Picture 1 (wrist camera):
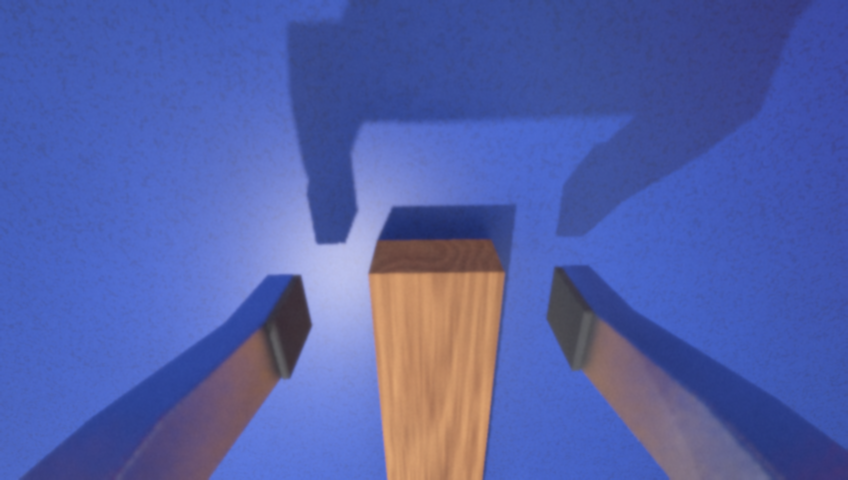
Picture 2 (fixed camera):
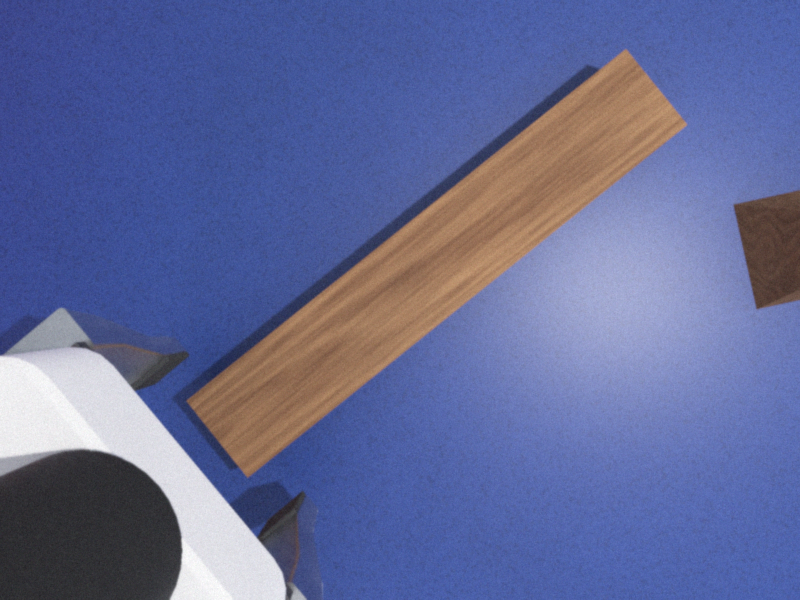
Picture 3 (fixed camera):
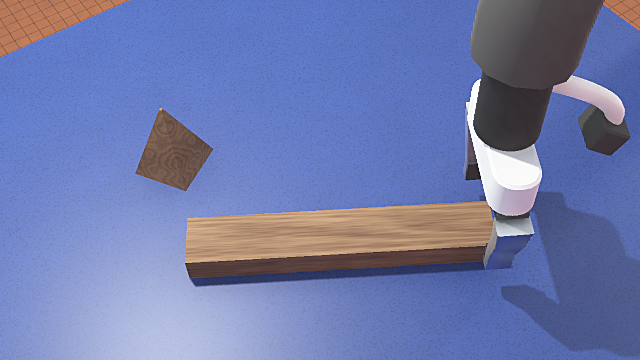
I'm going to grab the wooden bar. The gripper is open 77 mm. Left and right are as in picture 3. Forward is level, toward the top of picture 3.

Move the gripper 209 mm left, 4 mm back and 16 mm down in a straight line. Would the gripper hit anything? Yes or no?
No
